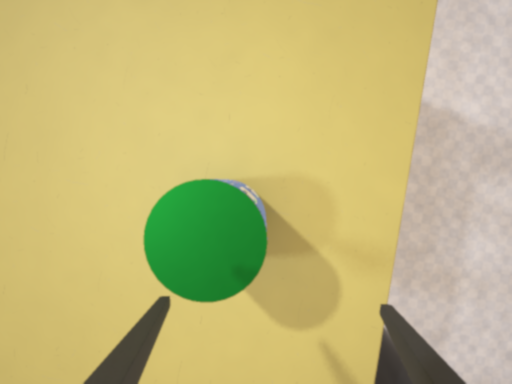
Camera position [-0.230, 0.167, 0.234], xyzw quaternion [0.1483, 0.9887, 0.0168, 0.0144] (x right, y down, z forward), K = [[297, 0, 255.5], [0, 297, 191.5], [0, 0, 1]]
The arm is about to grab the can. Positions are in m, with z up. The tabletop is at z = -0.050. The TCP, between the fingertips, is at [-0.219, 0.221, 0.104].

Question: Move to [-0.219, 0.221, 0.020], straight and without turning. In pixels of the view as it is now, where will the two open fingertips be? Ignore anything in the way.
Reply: [206, 254] and [334, 258]

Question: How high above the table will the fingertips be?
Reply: 0.070 m

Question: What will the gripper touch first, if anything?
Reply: The can

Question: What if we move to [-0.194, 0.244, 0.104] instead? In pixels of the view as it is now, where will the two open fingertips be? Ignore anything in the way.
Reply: [132, 365] and [339, 373]
